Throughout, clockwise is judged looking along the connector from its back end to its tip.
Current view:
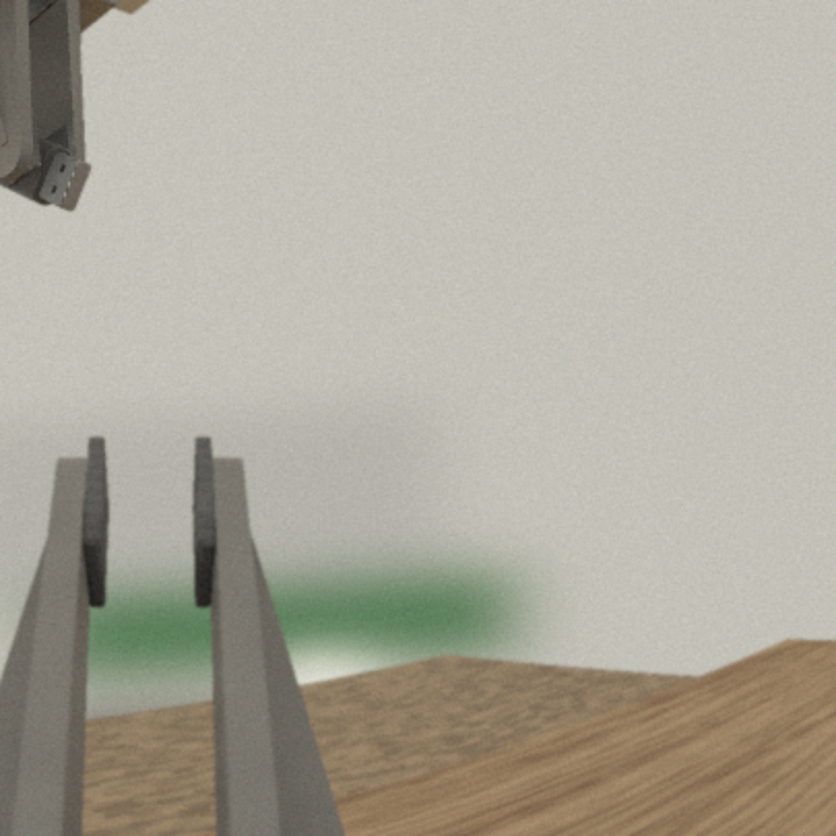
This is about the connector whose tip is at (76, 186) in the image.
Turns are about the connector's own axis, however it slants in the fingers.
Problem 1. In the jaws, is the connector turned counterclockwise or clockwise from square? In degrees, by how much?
counterclockwise, 6 deg
